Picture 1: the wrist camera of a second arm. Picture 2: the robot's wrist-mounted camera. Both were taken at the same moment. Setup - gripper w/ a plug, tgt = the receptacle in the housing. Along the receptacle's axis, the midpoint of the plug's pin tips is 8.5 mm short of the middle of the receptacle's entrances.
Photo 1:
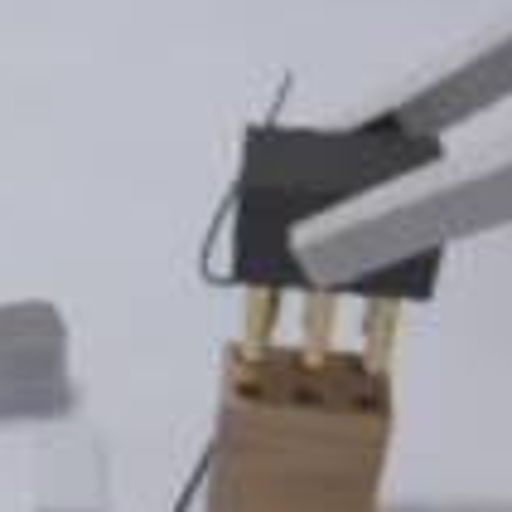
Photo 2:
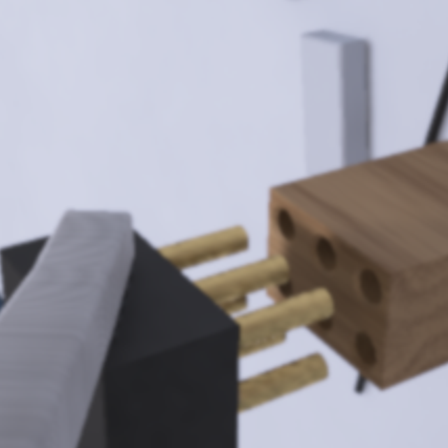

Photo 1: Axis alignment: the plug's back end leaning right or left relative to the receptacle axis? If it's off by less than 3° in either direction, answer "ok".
ok

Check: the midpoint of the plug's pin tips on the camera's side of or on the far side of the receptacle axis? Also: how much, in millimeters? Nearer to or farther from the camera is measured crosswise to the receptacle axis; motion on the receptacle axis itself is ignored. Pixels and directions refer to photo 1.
0.0 mm

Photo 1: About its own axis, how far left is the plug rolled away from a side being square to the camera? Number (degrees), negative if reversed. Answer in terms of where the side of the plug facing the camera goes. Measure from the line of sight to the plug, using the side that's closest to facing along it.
-7

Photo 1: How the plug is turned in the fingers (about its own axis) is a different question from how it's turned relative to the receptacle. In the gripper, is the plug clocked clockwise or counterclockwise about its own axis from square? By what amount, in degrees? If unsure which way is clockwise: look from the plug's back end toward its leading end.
0°
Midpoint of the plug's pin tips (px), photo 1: [312, 342]
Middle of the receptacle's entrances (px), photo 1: [306, 377]
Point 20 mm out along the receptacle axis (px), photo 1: [321, 294]
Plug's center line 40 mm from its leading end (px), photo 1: [344, 161]
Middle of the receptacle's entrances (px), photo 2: [321, 285]
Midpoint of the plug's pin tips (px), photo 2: [279, 299]
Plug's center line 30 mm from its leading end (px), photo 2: [115, 355]
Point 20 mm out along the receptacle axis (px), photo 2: [220, 319]
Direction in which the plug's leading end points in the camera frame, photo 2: [0.82, -0.23, 0.52]
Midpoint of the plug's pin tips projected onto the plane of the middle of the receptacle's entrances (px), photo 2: [321, 285]
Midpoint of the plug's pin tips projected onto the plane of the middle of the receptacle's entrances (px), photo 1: [306, 377]
